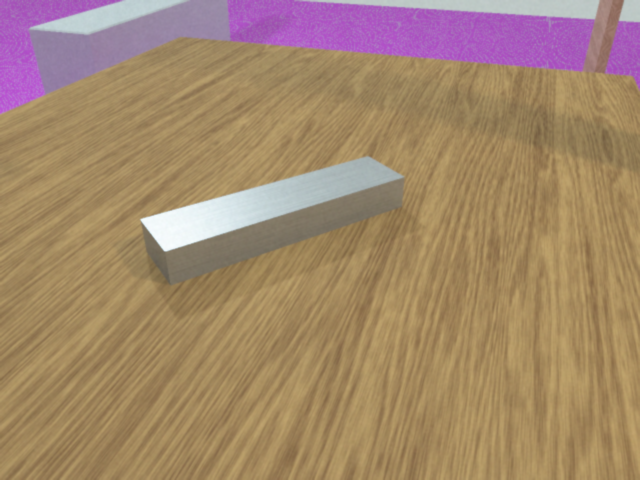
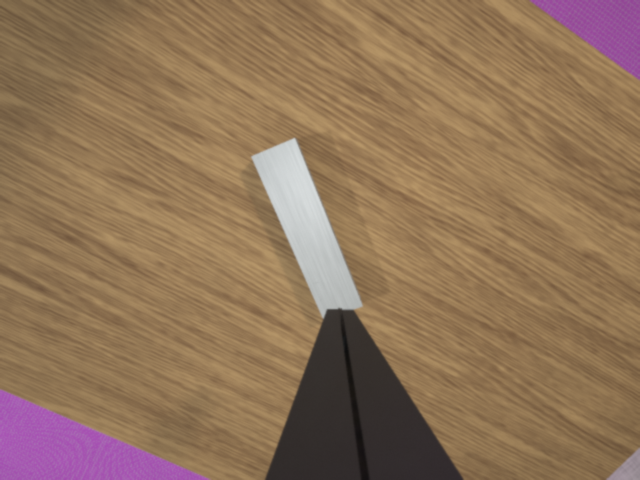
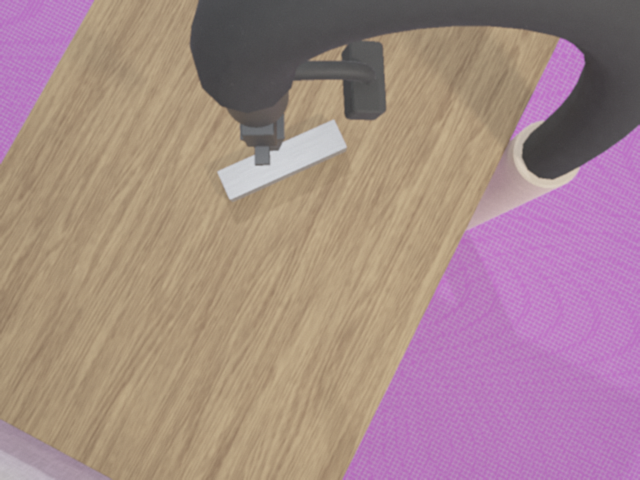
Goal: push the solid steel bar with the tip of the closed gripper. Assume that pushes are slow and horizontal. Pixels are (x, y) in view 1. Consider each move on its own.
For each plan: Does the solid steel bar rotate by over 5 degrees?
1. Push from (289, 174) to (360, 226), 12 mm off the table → Yes.
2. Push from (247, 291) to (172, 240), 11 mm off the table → Yes.
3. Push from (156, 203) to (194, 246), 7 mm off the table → Yes.
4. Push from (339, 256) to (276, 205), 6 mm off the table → Yes.
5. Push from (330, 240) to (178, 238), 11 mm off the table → Yes.
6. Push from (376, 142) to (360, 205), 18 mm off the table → Yes.
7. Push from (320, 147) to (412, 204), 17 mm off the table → Yes.
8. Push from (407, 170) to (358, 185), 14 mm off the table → No.
